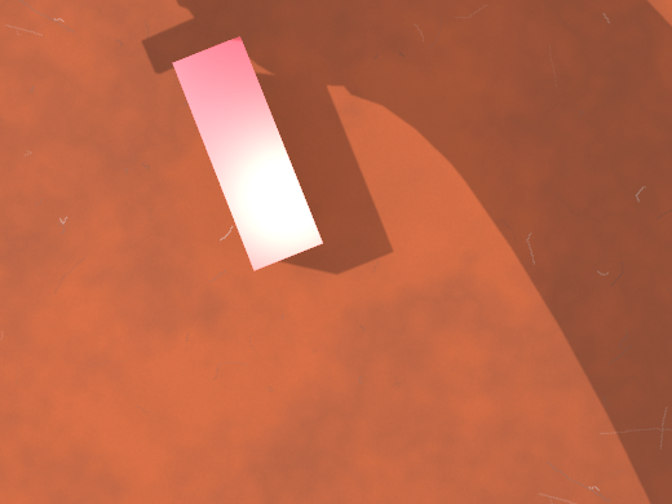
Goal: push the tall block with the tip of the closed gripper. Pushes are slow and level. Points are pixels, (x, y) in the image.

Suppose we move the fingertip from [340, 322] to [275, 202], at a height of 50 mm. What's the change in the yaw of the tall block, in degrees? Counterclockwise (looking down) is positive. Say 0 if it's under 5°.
0
